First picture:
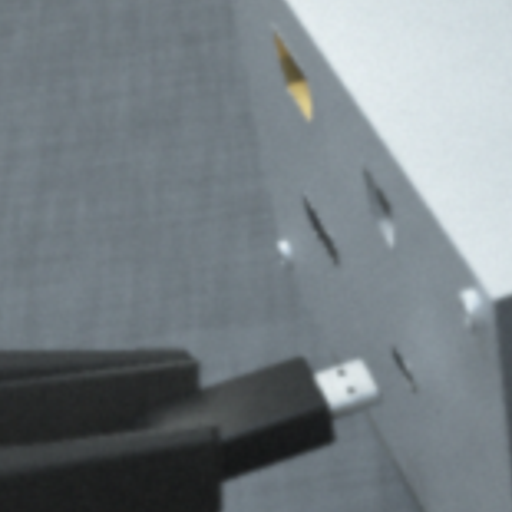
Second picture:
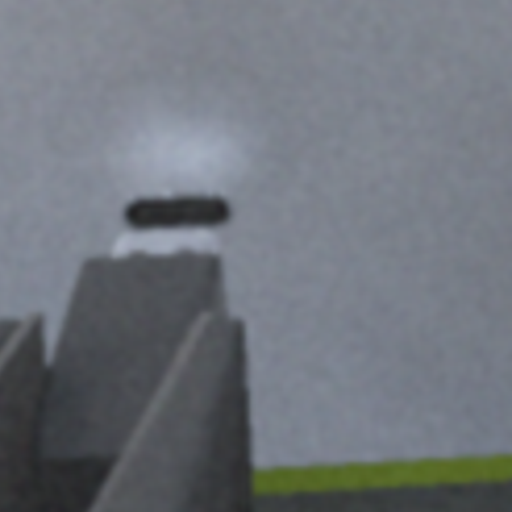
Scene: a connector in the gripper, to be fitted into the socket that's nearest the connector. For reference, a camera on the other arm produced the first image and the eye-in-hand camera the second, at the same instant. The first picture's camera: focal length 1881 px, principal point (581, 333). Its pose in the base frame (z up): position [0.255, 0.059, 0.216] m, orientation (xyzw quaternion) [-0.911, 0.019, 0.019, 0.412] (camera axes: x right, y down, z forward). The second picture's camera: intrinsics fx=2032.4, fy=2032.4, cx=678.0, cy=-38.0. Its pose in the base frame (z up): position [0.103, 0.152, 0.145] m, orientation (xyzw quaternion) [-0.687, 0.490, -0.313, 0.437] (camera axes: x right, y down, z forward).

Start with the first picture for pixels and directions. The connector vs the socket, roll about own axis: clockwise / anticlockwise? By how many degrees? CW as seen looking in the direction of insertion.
0°

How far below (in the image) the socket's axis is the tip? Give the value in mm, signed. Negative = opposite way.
-0.1

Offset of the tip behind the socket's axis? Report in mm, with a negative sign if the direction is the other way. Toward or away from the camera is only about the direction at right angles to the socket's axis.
0.1
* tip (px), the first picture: (371, 380)
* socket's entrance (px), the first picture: (404, 370)
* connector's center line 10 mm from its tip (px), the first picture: (297, 405)
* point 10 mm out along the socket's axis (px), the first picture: (331, 395)
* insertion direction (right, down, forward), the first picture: [0.90, -0.31, 0.29]
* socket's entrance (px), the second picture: (178, 213)
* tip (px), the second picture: (168, 242)
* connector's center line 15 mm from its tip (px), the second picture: (141, 351)
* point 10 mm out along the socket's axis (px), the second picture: (161, 280)
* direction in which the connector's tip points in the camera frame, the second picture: [-0.09, -0.42, 0.90]
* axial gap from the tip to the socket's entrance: 4.5 mm
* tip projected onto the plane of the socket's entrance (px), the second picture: (175, 213)
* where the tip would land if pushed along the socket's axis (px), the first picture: (404, 369)

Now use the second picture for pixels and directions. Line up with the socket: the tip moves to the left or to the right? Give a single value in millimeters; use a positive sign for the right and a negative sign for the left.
0.2
